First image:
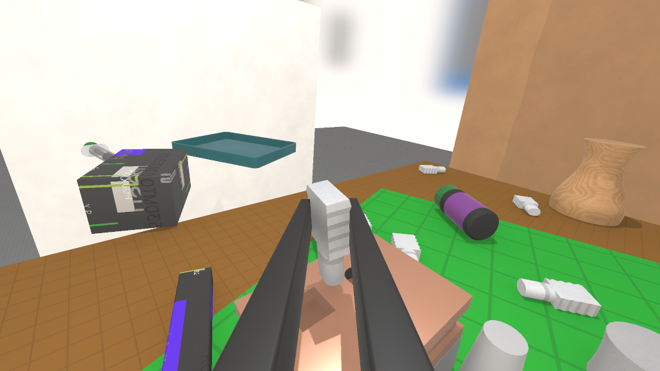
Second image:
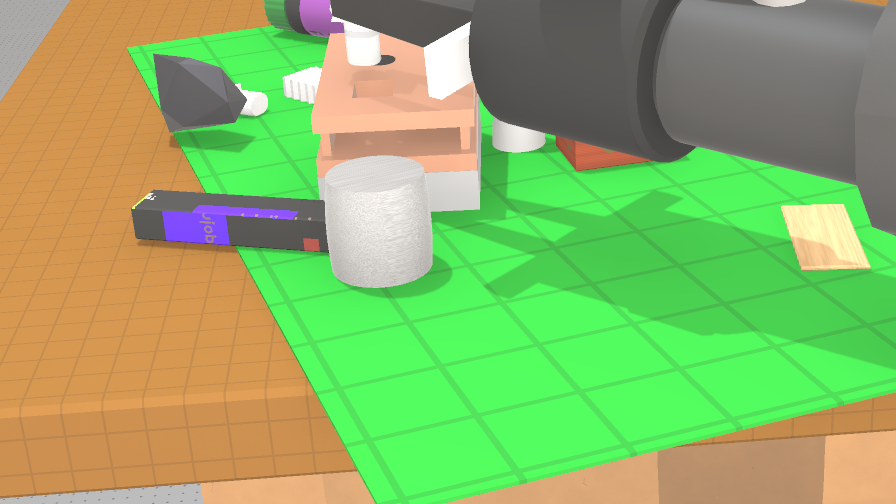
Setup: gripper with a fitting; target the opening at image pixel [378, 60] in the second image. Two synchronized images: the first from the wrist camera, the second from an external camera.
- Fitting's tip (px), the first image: [331, 275]
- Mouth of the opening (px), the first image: [358, 276]
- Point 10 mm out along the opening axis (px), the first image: [359, 257]
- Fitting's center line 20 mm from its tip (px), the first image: [329, 233]
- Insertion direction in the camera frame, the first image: [0.00, 0.92, 0.40]
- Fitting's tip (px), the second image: [364, 60]
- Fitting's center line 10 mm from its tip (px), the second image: [361, 34]
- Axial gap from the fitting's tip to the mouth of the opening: 4.9 mm
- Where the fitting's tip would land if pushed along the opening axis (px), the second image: [365, 73]
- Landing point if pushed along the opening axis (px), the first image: [331, 284]
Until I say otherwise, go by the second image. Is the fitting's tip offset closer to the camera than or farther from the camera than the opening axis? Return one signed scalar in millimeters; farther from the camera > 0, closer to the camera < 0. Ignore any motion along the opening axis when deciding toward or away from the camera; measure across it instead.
-10.9
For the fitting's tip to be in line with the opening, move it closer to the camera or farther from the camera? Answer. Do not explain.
Farther
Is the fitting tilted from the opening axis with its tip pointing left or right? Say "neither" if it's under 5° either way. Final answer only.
neither
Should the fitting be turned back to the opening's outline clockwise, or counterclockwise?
counterclockwise
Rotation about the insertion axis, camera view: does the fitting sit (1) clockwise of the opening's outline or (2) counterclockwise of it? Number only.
1
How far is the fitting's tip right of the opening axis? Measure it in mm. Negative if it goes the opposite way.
-4.7
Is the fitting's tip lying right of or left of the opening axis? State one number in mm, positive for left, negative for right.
4.7
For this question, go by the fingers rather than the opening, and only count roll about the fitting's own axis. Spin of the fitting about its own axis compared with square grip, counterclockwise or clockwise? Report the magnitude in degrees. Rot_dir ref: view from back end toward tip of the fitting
25° counterclockwise
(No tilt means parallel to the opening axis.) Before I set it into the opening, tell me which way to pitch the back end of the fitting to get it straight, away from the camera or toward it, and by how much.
Away from the camera by 3°
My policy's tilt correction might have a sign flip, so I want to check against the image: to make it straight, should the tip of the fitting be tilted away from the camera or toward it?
The tip should be tilted toward the camera.
